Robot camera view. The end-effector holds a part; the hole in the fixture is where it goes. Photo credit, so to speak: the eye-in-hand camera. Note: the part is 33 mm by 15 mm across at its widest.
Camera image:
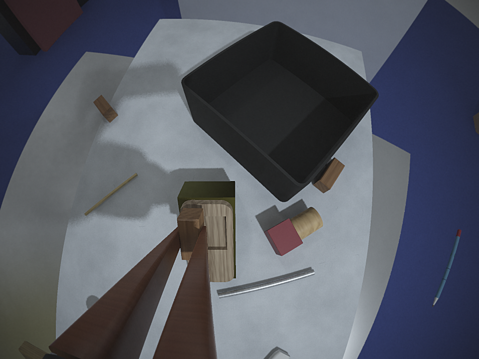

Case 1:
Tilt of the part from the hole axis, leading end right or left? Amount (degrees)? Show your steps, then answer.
Leading end at (195, 227)
20 mm back along its center line: (189, 240)
If it were straight, that would be at (191, 244)
The difference has a component of 1.6 px left
At about 1.44 px/mm, that's 1.6 / 1.44 = 1.1 mm
Its tail end leans asin(1.1 / 20) = 3° that way, so its leading end points right
Answer: right, 3°
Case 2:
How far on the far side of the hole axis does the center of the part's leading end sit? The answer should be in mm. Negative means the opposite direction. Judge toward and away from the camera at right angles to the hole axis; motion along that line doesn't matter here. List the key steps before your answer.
Leading end at (195, 227), hole at (216, 234)
Gap along the axis ≈ 7.0 mm
Pushed straight in, it lands at (196, 222)
Its miss has a component of 7.7 px to the near side
Scale that way ≈ 0.99 px/mm
Offset = 7.7 / 0.99 = 7.8 mm
Answer: -7.8
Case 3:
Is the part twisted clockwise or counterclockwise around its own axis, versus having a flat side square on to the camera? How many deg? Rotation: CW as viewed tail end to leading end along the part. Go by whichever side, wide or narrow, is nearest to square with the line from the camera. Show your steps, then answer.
Across its leading end, its midline runs from (186, 227) to (203, 227)
Square to the camera, that would run from (187, 224) to (202, 230)
So it's rolled about 24° counterclockwise
Answer: counterclockwise, 24°
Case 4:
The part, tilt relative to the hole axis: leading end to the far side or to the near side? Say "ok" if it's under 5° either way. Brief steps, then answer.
If it were straight, the part would be seen about 37° from end-on
It's seen about 28° from end-on
Its tail end leans 37 - 28 = 9° to the near side, so its leading end points to the far side
Answer: far side
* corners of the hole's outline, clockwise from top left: (204, 216), (225, 216), (227, 249), (207, 249)
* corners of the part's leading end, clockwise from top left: (185, 208), (202, 209), (204, 245), (188, 244)
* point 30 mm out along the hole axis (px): (213, 259)
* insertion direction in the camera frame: [-0.02, -0.40, 0.92]
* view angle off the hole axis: 38°
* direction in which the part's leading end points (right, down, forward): [0.00, -0.24, 0.97]
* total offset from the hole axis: 19.1 mm
